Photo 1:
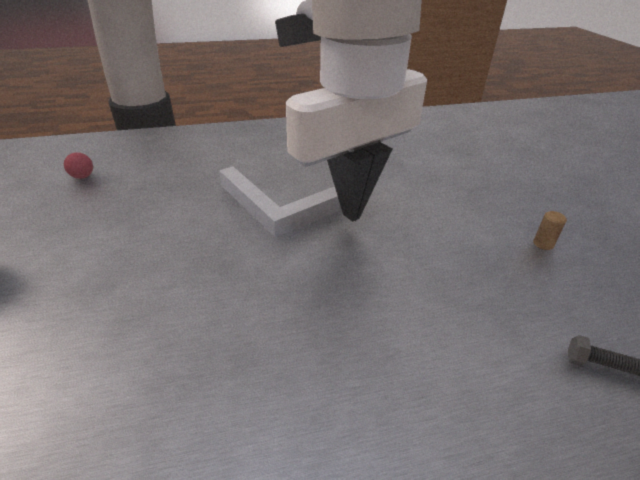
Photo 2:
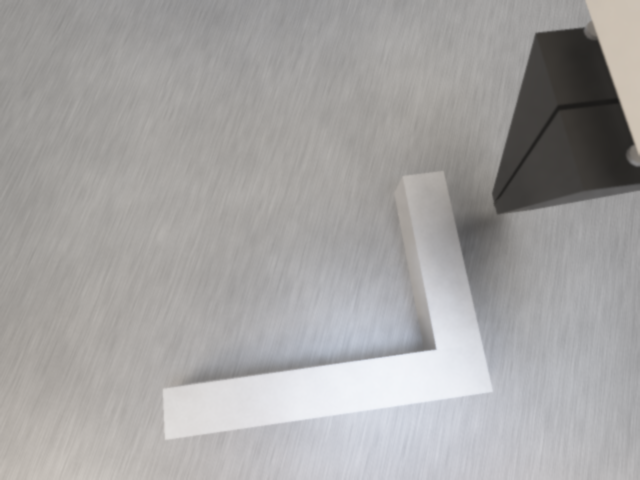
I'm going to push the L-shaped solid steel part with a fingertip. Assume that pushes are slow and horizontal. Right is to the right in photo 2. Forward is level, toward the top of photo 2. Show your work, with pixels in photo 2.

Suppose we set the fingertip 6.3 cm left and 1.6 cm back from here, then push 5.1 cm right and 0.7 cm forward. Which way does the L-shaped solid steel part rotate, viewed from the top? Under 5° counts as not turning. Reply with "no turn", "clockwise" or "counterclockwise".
Center of mass: (368, 338)
Path: (362, 238) to (484, 222)
Looking along the push, its line passes 4.0 cm left of the center of mass.
Pushing on the left turns it clockwise.
Answer: clockwise
